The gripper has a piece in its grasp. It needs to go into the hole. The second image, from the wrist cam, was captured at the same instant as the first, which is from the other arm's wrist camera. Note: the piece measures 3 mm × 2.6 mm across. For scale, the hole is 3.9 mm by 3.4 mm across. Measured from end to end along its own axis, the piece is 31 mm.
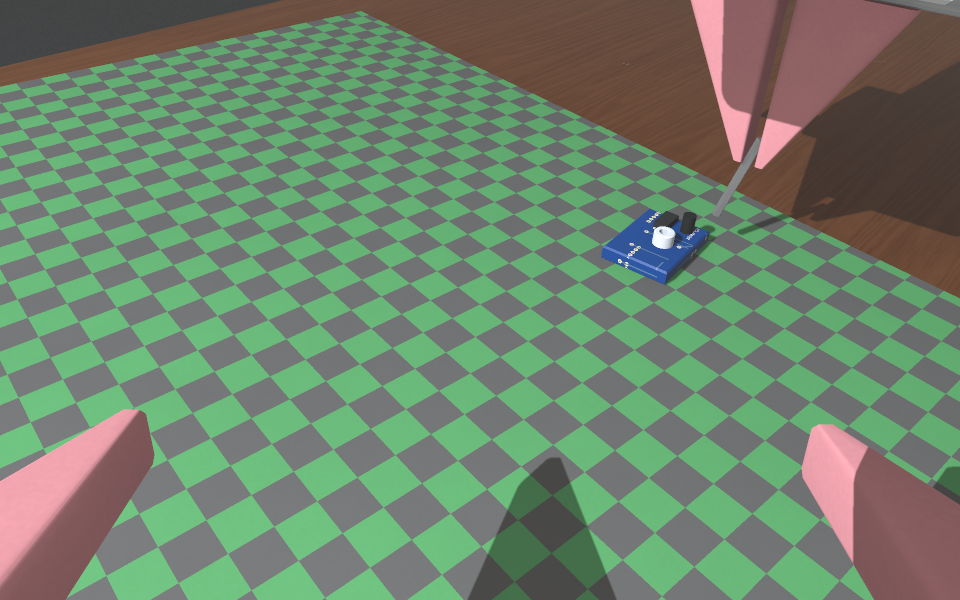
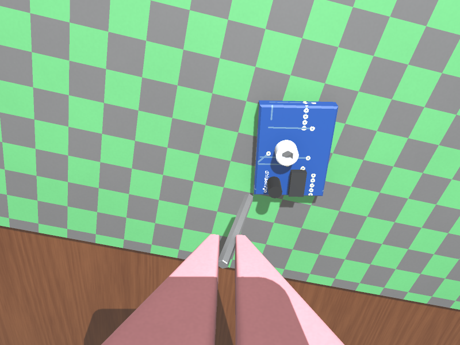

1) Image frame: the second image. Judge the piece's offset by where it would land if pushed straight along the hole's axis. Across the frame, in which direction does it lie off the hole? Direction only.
left
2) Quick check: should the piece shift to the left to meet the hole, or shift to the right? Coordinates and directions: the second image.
It should shift to the right.
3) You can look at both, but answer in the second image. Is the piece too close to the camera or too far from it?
Too far
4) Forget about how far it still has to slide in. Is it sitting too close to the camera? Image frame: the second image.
No
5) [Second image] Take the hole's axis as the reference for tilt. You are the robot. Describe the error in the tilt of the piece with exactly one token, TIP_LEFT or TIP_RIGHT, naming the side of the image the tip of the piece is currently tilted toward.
TIP_RIGHT
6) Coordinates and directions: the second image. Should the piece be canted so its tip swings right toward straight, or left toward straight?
Left
